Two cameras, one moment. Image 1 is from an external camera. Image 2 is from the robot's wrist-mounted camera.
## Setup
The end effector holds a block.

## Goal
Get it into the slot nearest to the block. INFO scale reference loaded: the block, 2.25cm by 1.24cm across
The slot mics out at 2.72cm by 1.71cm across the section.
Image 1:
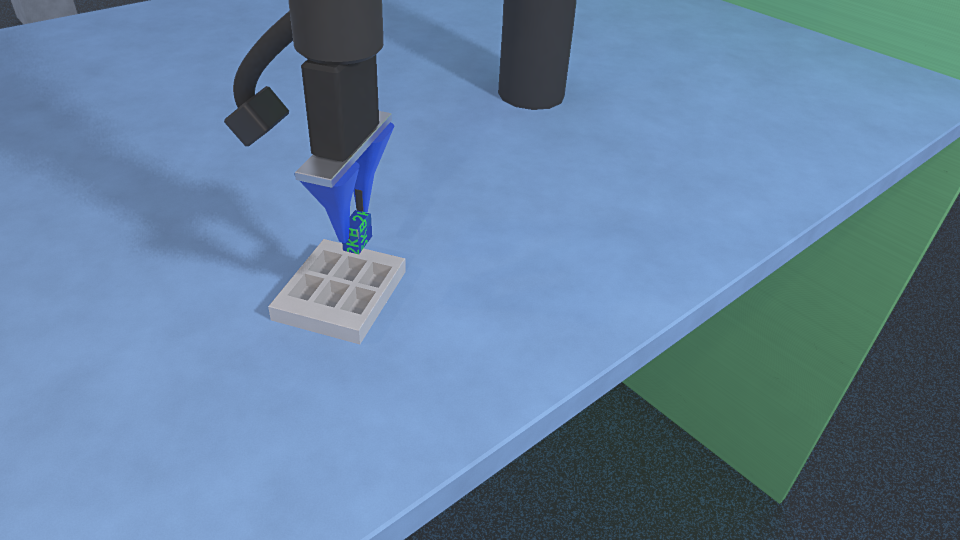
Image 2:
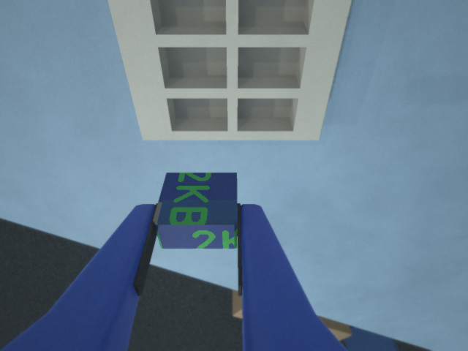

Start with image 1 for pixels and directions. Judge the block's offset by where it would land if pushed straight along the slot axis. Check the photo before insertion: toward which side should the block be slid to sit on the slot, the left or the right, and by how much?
The left, 3 mm
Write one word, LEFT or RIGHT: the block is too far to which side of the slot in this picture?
RIGHT
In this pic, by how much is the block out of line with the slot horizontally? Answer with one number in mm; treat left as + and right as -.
-3 mm
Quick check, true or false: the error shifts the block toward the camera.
False
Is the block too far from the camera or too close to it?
Too far from the camera, by 6 mm.
